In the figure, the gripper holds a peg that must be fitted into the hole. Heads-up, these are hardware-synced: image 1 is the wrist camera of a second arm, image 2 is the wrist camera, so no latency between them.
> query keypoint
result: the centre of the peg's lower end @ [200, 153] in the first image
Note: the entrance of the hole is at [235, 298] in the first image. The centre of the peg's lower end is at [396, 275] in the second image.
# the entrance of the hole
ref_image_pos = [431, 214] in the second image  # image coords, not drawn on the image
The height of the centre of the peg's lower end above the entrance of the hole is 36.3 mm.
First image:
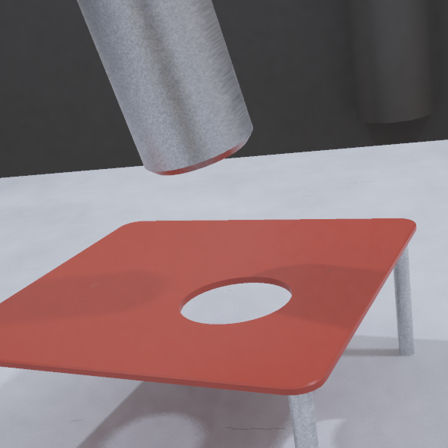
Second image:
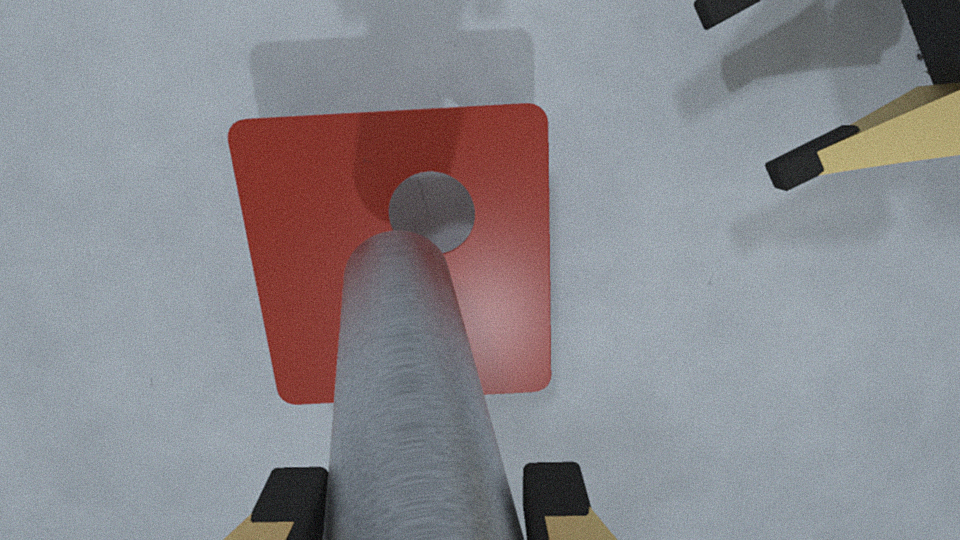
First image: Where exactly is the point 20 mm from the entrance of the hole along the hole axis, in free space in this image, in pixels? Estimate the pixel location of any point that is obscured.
[223, 225]
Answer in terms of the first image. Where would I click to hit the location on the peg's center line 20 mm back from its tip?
[172, 76]
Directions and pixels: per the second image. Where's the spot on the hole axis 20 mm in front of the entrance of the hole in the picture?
[427, 231]
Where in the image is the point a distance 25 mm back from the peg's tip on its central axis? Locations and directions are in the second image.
[401, 322]
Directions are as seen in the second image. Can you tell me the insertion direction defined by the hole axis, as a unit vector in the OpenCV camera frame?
[-0.02, -0.33, 0.94]
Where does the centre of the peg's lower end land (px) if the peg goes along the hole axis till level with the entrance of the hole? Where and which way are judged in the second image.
[409, 237]
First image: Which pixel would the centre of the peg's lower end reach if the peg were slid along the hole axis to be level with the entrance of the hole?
[222, 285]
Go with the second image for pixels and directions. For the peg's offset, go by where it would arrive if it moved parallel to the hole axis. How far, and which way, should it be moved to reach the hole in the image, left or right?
5.1 mm right
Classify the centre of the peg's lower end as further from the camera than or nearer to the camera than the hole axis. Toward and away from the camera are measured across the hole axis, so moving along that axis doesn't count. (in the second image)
further
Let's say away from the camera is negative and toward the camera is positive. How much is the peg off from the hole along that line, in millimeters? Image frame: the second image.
-9.8 mm
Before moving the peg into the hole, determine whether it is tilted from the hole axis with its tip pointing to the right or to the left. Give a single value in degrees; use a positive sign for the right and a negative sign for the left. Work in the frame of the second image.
-11
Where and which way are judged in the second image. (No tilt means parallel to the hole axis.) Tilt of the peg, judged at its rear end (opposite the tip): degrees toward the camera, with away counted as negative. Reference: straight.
-4°
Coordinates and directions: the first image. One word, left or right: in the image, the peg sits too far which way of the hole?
left
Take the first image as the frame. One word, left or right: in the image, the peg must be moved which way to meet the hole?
right
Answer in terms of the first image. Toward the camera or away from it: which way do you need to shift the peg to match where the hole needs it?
Toward
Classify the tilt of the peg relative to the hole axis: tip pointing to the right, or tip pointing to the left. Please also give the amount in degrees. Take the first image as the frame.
right, 10°
